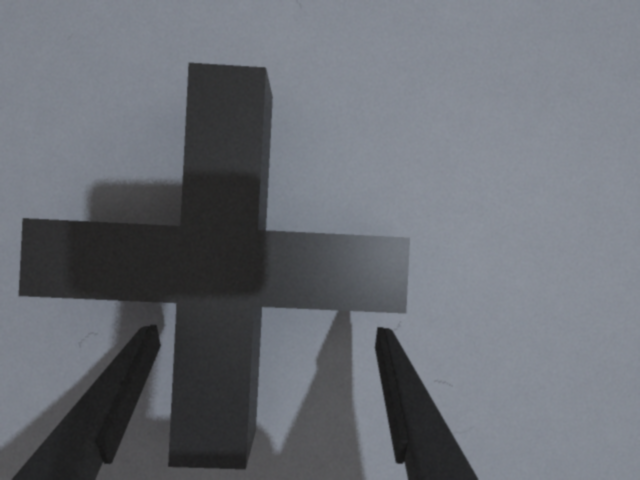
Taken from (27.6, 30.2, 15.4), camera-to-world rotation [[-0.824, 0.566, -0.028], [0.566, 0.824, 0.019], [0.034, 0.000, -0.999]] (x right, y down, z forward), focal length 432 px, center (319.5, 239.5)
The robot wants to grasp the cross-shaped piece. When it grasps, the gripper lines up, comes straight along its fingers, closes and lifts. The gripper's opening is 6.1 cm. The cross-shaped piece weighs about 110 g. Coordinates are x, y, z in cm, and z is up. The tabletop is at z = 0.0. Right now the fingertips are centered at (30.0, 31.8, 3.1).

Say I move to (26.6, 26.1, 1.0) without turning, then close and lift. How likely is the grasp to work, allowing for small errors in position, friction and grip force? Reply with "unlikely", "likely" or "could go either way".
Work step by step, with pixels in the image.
Open fingertips: (165, 119) and (350, 124)
Their height above the table: 1.0 cm
Way in: clear.
The fingers overlap it by 2.1 cm from their tips.
Width at the pads: 2.4 cm
Once gripped, the pads press on it head-on.
Weight: about 110 g
Center of mass: (225, 263)
The pads can hold that.
Answer: likely

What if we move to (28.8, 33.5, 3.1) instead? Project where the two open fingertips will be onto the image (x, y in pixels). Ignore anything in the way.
(227, 360) and (440, 361)

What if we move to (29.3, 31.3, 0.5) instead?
(191, 294) and (370, 297)

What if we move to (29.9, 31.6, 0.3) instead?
(185, 310) and (361, 312)
